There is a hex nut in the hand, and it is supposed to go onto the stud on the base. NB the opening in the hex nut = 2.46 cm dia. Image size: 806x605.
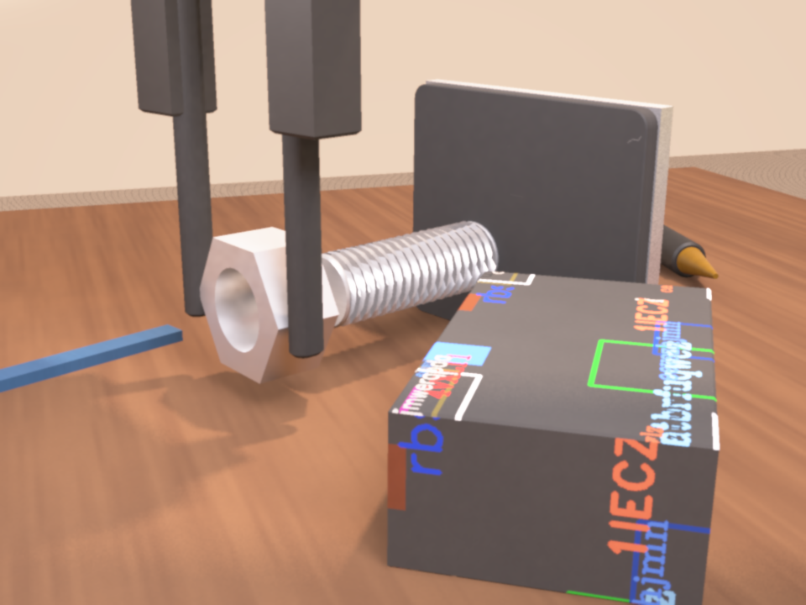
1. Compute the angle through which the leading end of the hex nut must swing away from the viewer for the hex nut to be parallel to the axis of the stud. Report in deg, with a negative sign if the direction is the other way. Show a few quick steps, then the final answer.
If it were straight, the hex nut would be seen about 55° from end-on
It's seen about 59° from end-on
Its tail end leans 59 - 55 = 4° away from the viewer, so its leading end points toward the viewer
Answer: 4

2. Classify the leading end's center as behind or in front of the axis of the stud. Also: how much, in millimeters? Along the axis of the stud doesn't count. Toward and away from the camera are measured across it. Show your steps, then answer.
Leading end at (296, 296), stud at (323, 292)
Gap along the axis ≈ 10.7 mm
Pushed straight on, it lands at (323, 289)
Its miss has a component of 0.9 px toward the viewer
Scale that way ≈ 1.98 px/mm
Offset = 0.9 / 1.98 = 0.5 mm
Answer: 0.5 mm in front

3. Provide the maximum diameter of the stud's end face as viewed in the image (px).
71

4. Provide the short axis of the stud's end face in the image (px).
43

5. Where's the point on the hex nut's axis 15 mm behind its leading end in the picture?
(252, 306)

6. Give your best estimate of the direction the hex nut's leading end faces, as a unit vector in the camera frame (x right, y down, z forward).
[0.78, -0.19, 0.60]

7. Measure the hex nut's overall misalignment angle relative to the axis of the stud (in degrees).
4
